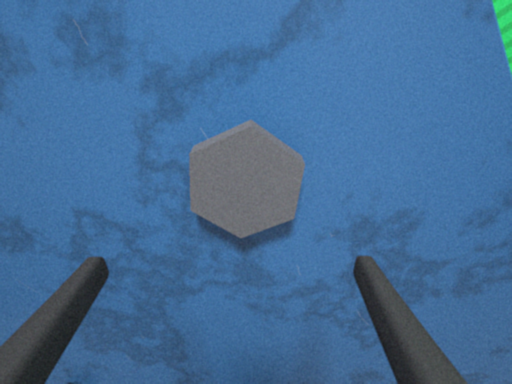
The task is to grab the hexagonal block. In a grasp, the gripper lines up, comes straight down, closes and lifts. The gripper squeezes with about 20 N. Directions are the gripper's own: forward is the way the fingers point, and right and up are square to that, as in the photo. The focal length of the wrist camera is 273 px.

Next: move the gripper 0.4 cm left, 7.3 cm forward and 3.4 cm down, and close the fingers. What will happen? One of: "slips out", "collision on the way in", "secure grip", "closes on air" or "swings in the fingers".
slips out

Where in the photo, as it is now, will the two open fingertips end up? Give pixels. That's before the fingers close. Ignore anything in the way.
(164, 225) and (306, 225)

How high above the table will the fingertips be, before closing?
0.6 cm

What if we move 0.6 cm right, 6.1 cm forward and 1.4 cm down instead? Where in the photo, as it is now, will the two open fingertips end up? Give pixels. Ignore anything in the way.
(170, 210) and (329, 210)

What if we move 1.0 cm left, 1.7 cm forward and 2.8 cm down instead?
(117, 282) and (312, 281)

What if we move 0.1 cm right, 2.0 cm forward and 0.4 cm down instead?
(130, 240) and (340, 239)

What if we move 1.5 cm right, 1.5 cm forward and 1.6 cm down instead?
(163, 266) and (370, 265)

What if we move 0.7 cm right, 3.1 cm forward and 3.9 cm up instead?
(133, 144) and (363, 143)

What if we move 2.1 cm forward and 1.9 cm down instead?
(137, 263) and (334, 262)
